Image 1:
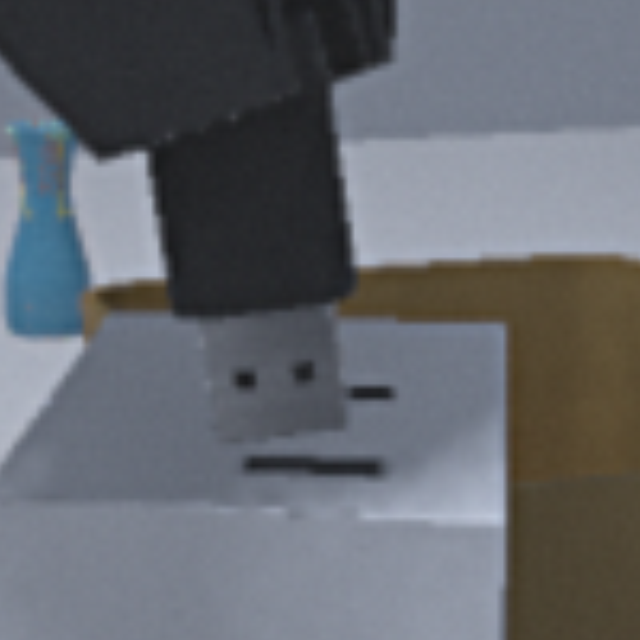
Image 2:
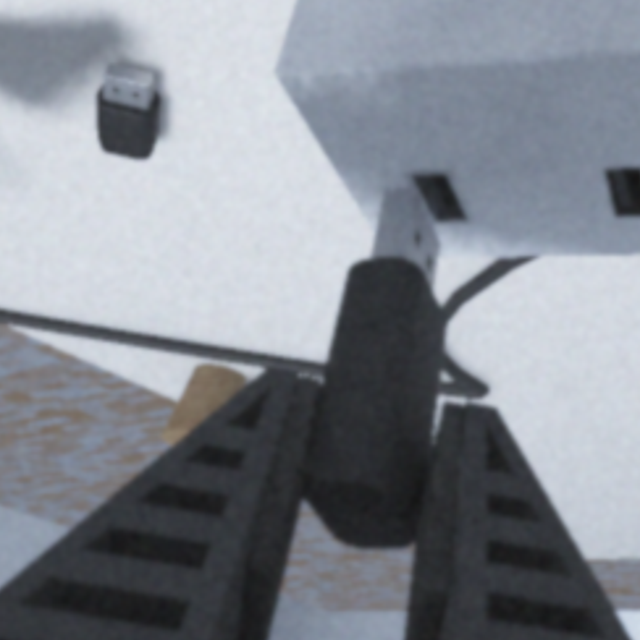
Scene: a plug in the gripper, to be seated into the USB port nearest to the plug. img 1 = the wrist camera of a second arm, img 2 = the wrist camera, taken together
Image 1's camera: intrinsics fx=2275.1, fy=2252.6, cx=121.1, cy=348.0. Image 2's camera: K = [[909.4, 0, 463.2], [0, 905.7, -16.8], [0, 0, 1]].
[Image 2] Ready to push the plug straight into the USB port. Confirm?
Not yet. Swing the plug's back end 9.5° further from the camera, pivoting on its tip. Shift the plug 3.3 mm to the right and 1.3 mm further from the camera. Then guide it straight in.

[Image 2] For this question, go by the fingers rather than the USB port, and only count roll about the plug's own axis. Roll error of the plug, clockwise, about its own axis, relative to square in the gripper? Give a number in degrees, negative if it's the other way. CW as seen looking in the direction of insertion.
-23.2
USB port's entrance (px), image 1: (312, 466)
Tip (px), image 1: (285, 431)
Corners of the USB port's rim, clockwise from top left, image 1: (248, 455), (382, 460), (379, 477), (242, 471)
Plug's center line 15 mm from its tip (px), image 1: (260, 271)
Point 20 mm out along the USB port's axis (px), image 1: (315, 255)
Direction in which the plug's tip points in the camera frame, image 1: [0.16, 0.97, 0.18]
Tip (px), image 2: (413, 216)
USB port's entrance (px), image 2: (440, 198)
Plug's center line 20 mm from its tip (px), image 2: (388, 356)
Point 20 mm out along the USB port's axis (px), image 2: (419, 343)
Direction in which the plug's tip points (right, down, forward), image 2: [0.10, -0.61, 0.79]
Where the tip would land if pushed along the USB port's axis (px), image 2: (417, 190)
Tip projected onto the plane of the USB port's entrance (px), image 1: (284, 473)

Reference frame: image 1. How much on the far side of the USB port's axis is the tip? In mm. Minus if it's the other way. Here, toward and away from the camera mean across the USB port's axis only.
-2.4
